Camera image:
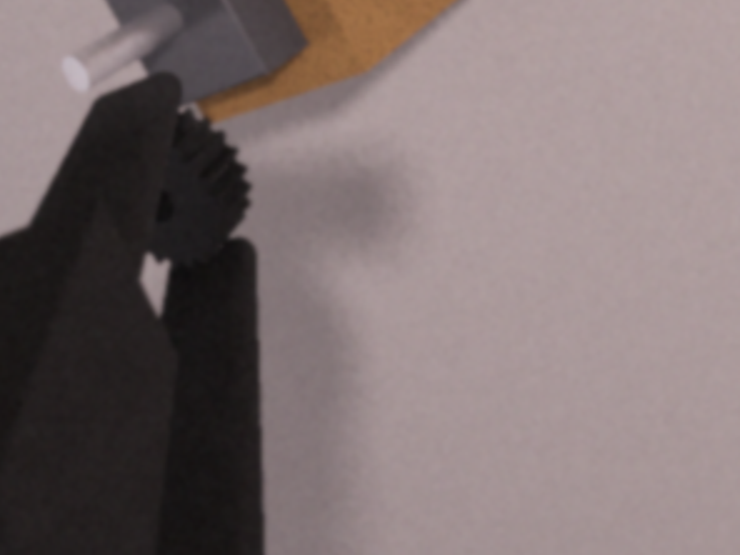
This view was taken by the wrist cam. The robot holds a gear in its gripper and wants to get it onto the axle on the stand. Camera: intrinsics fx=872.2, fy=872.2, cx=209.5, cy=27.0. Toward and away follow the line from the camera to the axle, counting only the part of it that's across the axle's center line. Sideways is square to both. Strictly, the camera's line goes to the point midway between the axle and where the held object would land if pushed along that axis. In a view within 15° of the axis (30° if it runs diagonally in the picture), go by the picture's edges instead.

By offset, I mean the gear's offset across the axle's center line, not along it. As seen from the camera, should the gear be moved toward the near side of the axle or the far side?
far
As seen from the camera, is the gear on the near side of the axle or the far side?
near
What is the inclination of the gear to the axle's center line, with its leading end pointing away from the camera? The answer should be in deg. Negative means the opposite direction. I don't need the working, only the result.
11
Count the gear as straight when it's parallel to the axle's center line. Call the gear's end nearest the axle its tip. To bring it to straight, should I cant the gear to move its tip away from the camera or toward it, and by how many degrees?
Tip toward the camera, 11°
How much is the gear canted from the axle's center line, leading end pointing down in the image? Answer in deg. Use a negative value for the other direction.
-5
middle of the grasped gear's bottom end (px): (185, 169)
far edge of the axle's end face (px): (67, 80)
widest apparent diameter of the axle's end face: 39 px
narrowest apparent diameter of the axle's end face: 20 px
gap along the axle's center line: 3.2 mm
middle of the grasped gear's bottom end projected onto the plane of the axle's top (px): (196, 161)
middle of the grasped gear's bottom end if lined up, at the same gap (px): (64, 80)
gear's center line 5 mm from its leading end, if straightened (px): (167, 183)
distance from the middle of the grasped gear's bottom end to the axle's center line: 35.6 mm
